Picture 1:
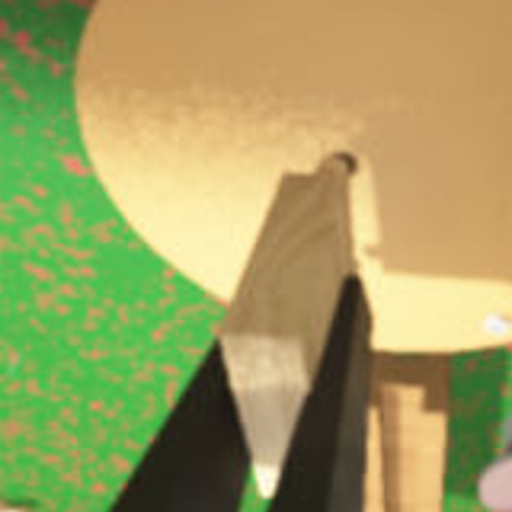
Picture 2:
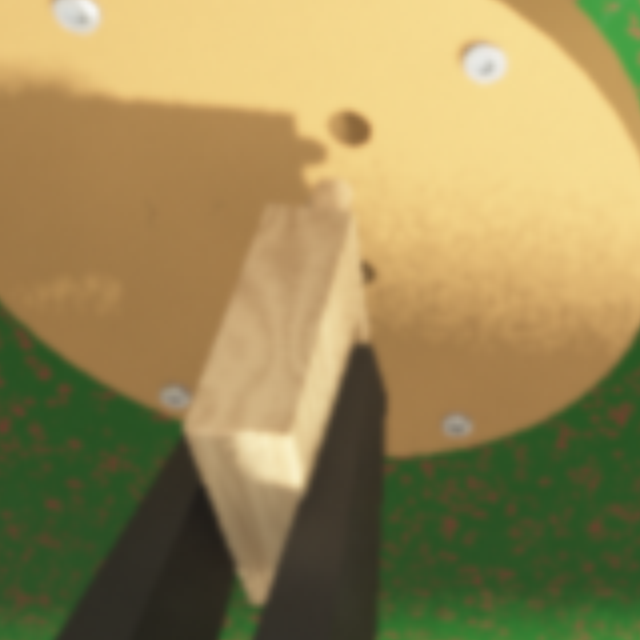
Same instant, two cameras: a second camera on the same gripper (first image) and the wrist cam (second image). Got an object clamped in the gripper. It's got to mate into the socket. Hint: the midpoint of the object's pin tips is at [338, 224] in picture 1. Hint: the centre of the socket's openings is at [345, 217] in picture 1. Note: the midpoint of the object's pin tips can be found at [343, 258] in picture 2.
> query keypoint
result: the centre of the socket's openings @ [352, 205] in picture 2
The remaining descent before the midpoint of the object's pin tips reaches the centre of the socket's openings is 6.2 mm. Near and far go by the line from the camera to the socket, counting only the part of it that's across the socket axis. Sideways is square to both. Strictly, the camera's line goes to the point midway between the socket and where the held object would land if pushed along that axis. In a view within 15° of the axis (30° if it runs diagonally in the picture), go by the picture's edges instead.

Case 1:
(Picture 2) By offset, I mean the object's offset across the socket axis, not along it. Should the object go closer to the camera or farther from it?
Closer
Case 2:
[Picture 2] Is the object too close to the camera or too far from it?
Too far
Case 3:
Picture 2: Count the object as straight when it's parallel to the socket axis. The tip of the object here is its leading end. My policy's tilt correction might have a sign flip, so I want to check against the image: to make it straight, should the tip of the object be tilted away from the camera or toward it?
The tip should be tilted away from the camera.
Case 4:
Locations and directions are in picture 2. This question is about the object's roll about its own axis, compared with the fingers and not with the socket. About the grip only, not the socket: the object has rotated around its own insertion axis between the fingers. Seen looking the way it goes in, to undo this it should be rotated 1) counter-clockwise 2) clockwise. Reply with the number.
1
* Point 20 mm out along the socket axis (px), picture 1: [322, 300]
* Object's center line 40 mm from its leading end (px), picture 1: [281, 417]
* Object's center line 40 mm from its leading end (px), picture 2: [270, 518]
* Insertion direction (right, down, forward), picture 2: [0.04, -0.69, 0.73]
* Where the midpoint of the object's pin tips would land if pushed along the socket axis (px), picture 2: [352, 229]
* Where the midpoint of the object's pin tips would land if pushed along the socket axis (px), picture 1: [345, 200]
